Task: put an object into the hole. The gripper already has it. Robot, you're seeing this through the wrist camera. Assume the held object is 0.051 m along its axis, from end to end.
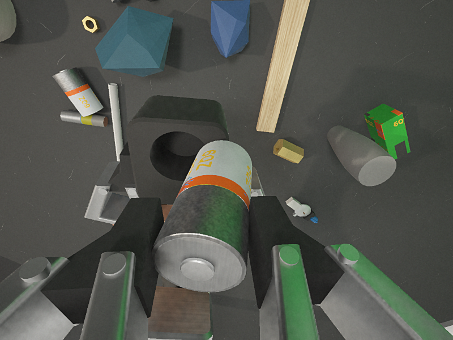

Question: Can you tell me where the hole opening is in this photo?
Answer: x=180, y=157
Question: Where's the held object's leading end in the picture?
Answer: x=223, y=165
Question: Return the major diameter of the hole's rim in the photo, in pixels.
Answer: 60
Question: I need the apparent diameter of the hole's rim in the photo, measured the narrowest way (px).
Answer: 49
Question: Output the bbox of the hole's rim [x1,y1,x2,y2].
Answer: [149, 131, 209, 180]
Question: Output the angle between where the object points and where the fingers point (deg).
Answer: 12
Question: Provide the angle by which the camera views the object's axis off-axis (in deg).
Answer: 34
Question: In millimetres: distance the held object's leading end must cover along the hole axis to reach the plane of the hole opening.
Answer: 4.4 mm
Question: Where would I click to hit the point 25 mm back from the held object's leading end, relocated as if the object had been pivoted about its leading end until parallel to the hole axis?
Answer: x=228, y=203
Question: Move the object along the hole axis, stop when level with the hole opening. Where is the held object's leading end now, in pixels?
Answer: x=223, y=160
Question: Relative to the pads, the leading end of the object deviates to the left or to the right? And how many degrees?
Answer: 11° right
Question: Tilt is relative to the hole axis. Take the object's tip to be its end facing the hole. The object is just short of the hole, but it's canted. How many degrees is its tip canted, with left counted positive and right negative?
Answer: -11°
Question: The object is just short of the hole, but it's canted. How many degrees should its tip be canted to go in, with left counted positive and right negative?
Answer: +11°
